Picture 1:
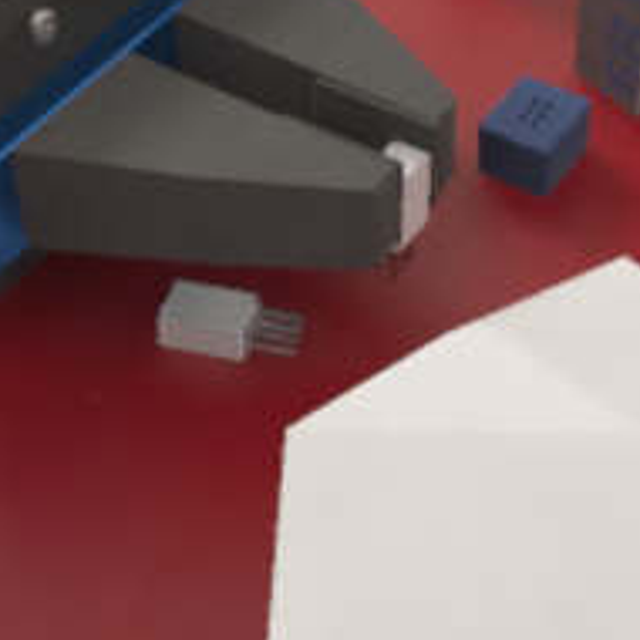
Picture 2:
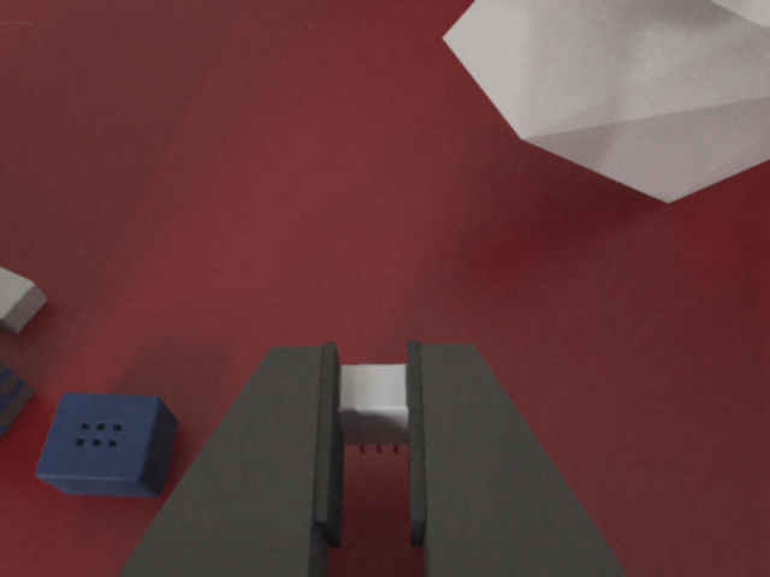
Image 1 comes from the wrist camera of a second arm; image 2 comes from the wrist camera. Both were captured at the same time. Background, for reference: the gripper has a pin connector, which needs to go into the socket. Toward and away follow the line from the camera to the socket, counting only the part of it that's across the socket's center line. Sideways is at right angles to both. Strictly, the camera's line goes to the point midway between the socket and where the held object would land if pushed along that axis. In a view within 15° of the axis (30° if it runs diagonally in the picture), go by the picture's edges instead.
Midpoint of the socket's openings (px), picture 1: (535, 112)
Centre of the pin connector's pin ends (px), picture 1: (396, 267)
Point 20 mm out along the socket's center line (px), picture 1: (539, 18)
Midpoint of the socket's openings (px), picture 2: (99, 434)
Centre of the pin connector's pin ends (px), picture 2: (379, 442)
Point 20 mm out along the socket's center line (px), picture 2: (38, 381)
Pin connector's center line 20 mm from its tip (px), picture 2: (373, 390)
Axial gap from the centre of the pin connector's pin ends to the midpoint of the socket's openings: 0.0003 m
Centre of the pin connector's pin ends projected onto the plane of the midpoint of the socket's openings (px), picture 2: (379, 443)
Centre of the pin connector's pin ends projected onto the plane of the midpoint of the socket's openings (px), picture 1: (396, 268)
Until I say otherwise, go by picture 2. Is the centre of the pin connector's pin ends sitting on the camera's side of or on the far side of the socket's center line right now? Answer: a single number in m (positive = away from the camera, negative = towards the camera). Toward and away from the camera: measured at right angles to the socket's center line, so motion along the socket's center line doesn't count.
-0.0262
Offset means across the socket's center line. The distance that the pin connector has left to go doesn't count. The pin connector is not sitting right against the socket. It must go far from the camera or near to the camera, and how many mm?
Far from the camera, by 26.2 mm.
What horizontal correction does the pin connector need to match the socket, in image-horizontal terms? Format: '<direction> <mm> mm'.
left 34.9 mm
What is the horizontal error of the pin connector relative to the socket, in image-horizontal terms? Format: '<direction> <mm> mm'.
right 34.9 mm
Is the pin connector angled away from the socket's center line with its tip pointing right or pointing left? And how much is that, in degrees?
Right, 2 degrees
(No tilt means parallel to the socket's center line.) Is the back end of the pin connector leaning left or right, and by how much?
Left, 2°
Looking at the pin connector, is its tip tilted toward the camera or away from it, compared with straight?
toward
